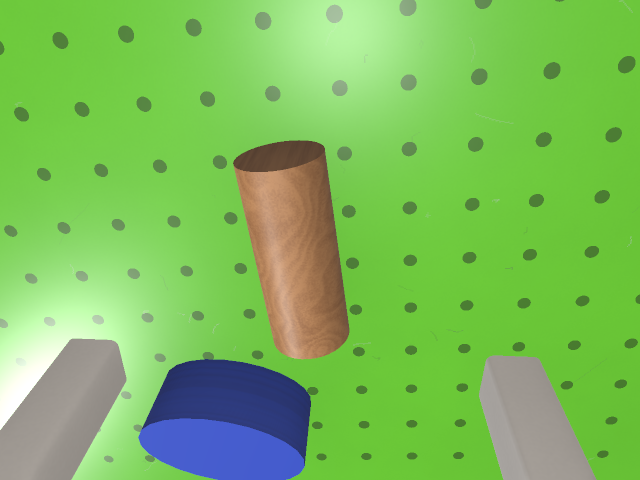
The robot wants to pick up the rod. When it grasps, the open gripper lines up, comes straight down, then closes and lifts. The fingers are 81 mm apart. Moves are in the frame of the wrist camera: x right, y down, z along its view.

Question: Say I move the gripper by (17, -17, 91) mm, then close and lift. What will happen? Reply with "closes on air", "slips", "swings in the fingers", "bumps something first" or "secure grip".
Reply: secure grip

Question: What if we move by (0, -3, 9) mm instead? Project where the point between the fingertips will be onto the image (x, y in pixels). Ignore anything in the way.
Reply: (300, 344)

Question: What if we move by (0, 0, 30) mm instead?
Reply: (303, 339)

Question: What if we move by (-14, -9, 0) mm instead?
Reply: (239, 324)

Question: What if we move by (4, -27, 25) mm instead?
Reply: (318, 246)
